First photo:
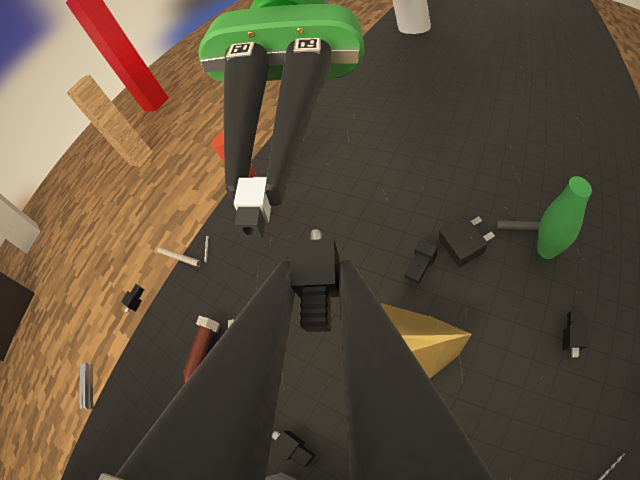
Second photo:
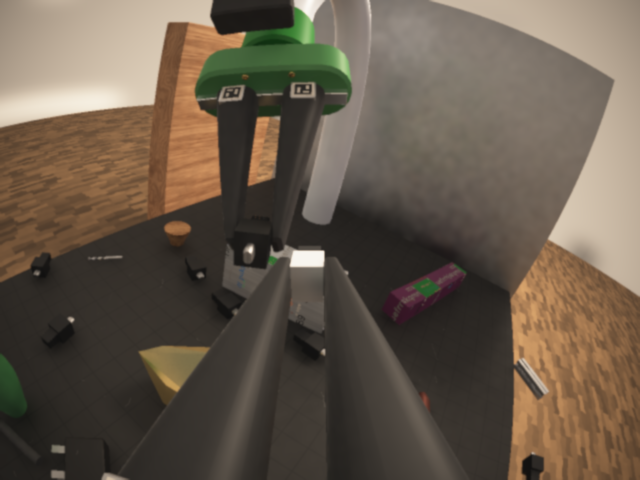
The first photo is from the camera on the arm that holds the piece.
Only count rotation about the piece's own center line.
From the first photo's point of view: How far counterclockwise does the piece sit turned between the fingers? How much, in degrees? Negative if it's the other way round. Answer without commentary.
8
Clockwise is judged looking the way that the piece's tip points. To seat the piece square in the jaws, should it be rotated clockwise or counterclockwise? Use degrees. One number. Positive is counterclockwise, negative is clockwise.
-8
